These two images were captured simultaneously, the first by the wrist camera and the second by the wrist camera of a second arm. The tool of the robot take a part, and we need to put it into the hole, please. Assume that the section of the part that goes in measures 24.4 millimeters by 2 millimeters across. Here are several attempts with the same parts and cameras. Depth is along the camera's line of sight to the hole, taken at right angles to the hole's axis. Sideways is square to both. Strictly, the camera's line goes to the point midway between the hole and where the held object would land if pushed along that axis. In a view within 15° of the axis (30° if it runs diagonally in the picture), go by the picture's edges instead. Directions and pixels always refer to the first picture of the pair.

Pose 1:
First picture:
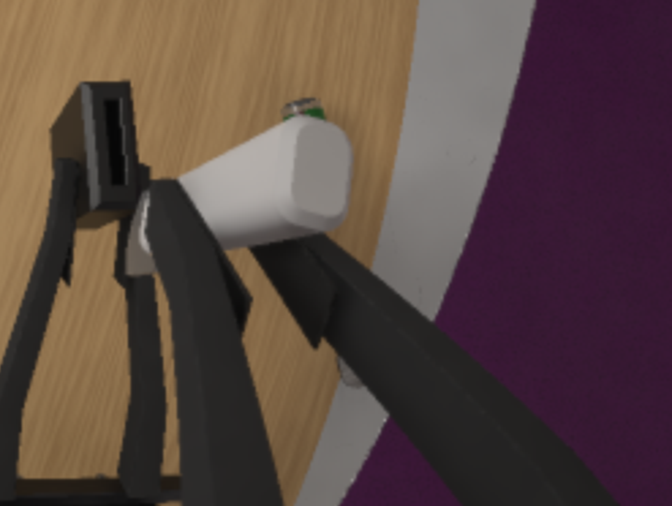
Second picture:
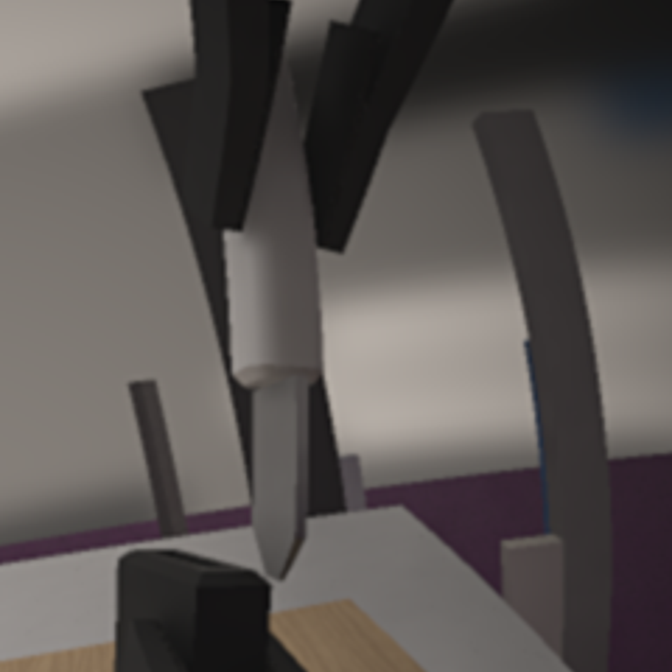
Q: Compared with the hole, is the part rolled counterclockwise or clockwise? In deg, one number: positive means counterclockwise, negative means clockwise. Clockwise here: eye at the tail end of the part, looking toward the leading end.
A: -15
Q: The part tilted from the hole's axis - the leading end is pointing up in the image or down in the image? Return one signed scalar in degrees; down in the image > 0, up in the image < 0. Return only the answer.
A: 0
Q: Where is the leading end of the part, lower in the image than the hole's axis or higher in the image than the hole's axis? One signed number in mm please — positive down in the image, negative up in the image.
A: 27.1
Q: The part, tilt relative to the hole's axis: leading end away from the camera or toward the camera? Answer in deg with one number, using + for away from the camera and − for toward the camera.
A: 0
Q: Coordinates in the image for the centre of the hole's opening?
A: [115, 141]
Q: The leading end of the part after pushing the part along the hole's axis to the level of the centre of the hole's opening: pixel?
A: [130, 236]
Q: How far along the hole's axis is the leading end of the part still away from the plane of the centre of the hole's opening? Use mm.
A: 0.2 mm

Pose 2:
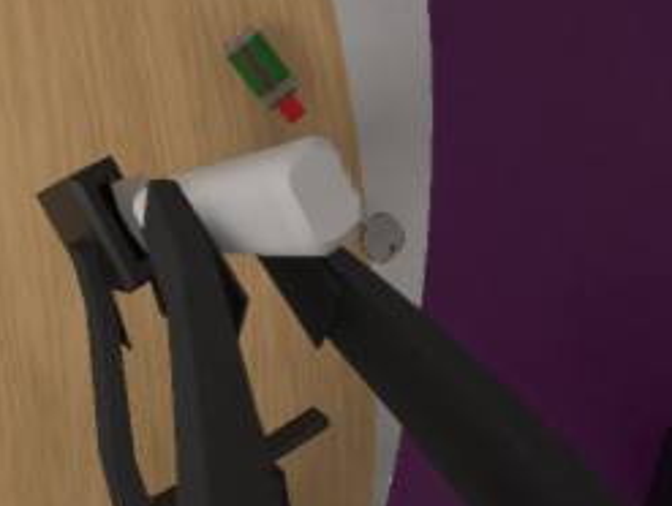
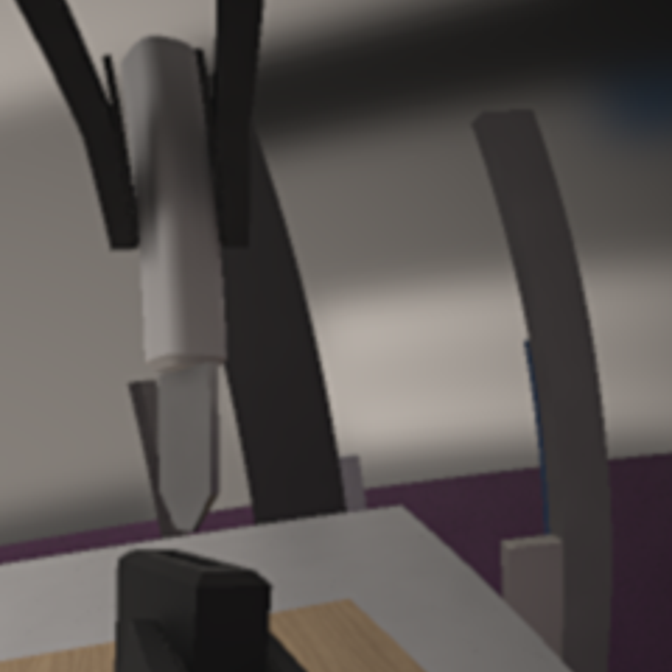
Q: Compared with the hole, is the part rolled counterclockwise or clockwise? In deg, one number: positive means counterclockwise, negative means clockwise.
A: 0
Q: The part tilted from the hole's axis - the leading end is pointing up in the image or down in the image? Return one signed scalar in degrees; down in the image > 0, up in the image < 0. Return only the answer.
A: 0
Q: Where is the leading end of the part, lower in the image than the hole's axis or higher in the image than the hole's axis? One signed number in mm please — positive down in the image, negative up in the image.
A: -0.2
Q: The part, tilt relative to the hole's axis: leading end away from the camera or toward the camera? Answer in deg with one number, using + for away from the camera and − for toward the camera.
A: 0
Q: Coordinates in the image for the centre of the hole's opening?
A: [124, 221]
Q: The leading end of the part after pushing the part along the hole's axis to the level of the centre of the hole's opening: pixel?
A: [121, 221]
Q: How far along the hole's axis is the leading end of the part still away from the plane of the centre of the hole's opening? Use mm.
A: 5.8 mm

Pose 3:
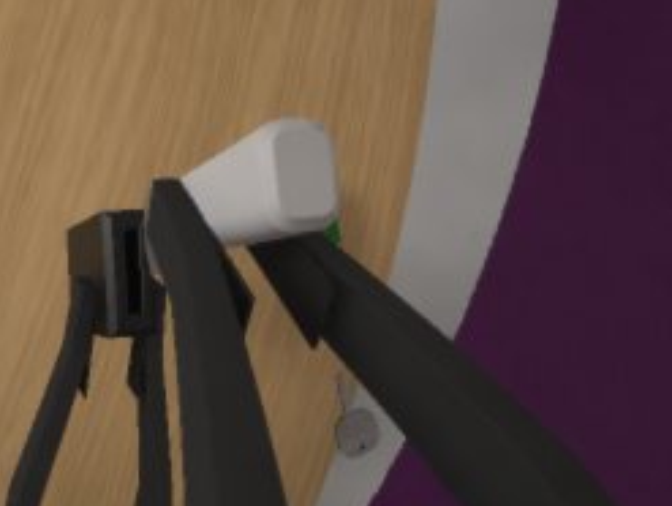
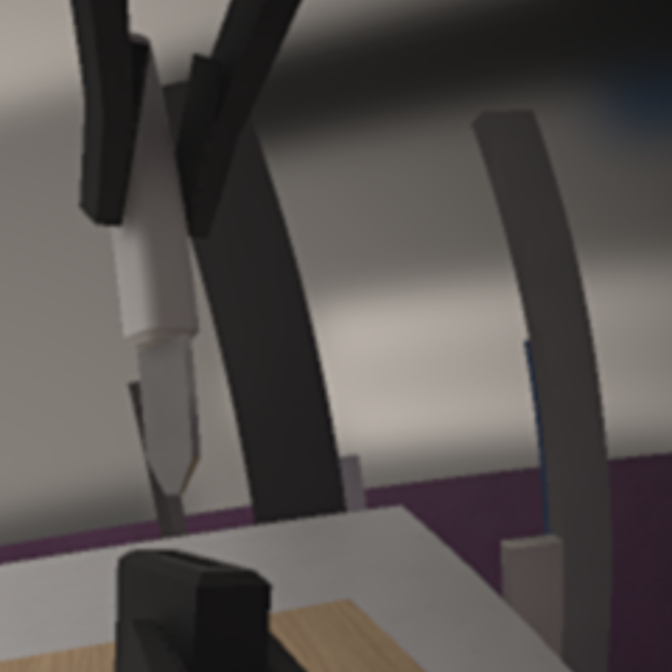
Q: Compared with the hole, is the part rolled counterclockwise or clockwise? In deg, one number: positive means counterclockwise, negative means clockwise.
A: 0
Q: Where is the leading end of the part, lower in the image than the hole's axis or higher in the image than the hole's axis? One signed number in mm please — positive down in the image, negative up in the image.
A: -10.2
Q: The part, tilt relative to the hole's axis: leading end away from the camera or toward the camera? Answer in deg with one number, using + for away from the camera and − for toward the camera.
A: 4
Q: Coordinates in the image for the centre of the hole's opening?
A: [134, 271]
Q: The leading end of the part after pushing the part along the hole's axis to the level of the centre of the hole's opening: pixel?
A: [134, 238]
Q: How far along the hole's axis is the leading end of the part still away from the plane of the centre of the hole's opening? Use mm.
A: 13.0 mm

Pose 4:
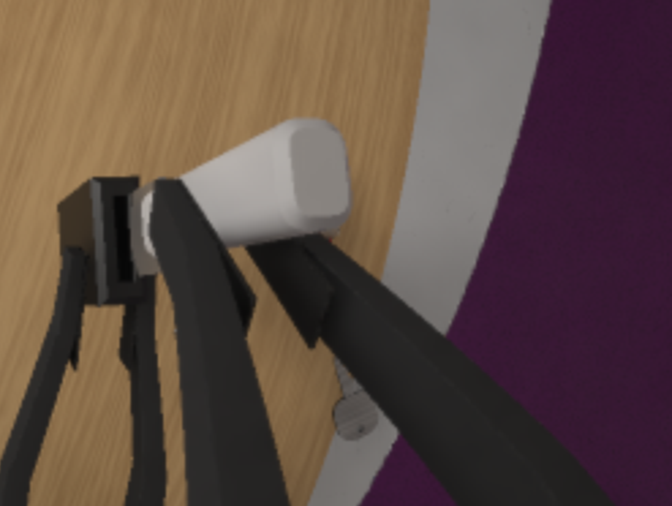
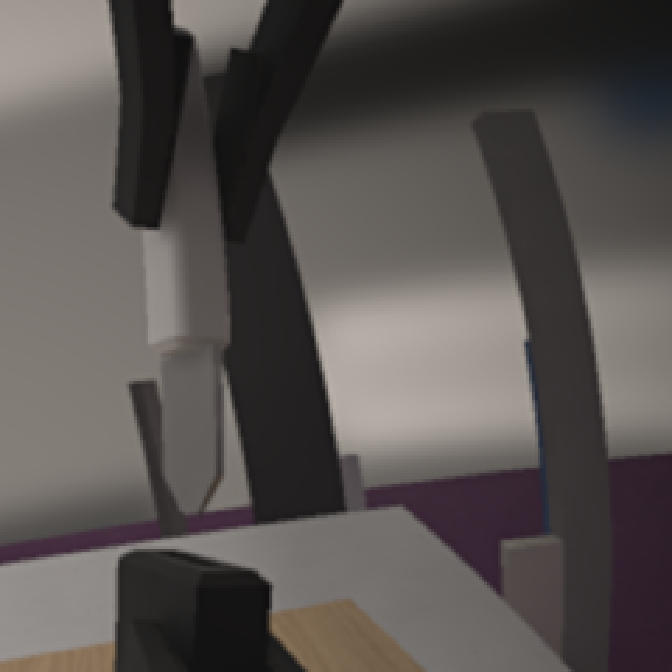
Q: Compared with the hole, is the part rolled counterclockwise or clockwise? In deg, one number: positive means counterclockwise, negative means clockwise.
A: 0
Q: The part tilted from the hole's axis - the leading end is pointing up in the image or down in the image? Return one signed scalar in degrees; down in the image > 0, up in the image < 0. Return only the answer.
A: 0
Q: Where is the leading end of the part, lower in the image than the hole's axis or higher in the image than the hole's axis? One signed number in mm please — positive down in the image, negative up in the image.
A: 0.0
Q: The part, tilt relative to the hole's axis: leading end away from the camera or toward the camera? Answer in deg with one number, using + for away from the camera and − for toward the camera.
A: 0
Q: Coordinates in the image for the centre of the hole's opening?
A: [124, 238]
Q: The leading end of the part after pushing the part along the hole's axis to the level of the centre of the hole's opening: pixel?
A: [124, 238]
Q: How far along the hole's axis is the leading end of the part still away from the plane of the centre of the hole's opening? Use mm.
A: 9.3 mm
